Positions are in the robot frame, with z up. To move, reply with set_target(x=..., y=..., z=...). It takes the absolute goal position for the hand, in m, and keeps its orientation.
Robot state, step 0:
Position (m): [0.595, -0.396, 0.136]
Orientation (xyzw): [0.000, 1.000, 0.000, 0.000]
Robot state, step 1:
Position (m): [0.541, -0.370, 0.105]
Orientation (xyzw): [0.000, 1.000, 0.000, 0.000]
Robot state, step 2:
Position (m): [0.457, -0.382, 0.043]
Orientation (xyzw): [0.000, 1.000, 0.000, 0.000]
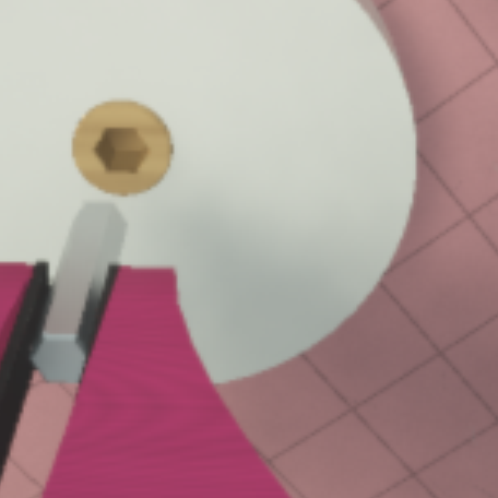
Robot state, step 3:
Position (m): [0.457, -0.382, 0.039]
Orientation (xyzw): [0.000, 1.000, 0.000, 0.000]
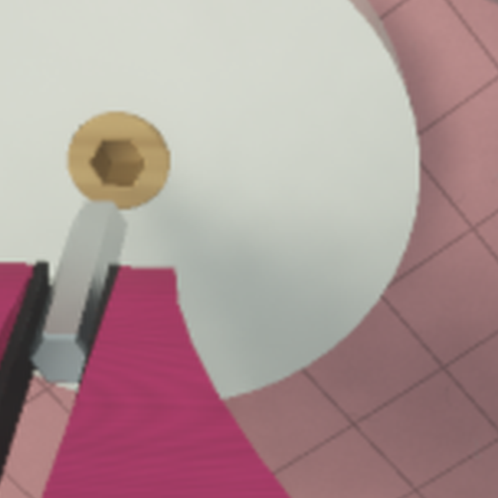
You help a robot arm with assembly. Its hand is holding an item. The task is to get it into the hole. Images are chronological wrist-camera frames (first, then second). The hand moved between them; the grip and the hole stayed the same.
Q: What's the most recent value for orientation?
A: [0.000, 1.000, 0.000, 0.000]

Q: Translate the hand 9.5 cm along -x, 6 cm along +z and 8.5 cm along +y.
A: set_target(x=0.362, y=-0.297, z=0.099)
